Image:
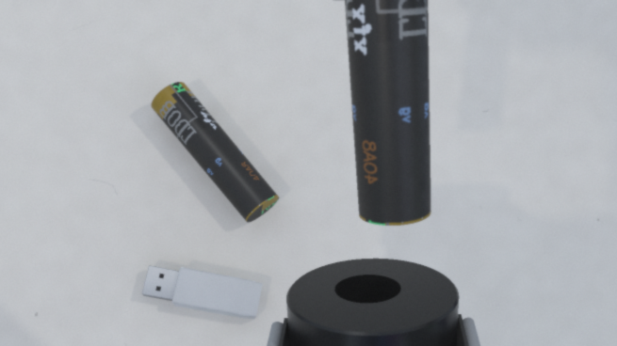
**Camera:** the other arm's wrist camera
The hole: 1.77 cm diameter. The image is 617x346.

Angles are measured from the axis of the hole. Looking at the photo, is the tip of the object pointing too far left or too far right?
It's pointing too far right.
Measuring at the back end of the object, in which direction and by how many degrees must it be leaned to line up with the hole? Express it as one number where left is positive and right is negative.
-2.4°
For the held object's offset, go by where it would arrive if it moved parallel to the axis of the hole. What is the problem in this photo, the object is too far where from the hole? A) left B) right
B
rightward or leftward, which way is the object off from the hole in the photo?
rightward
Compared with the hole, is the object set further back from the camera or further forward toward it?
Further forward
